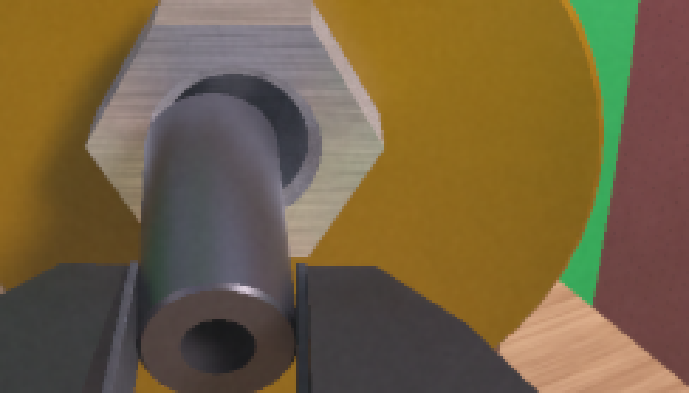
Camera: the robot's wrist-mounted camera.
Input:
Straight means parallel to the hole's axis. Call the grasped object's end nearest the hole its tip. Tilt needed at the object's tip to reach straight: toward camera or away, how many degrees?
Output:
Away, 7°
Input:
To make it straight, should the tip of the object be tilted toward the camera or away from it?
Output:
The tip should be tilted 7° away from the camera.
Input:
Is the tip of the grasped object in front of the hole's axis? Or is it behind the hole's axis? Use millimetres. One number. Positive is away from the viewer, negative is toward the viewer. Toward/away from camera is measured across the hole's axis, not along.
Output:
-0.5
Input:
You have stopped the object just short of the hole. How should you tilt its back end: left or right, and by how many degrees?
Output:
Left, 5°
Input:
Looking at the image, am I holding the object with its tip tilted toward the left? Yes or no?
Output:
Yes
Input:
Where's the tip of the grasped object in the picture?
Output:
(210, 149)
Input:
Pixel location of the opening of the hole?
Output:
(234, 147)
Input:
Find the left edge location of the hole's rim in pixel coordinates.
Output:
(160, 139)
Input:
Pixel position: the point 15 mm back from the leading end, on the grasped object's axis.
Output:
(213, 240)
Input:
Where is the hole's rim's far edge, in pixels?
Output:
(226, 210)
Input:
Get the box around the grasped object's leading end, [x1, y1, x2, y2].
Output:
[144, 93, 276, 202]
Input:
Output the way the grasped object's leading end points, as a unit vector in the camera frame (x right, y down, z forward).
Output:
[-0.08, -0.60, 0.80]
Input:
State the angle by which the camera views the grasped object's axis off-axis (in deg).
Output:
35°
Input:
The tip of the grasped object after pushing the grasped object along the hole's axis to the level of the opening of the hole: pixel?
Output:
(212, 140)
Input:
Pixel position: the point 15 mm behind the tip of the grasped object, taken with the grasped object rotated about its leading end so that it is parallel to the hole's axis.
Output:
(201, 223)
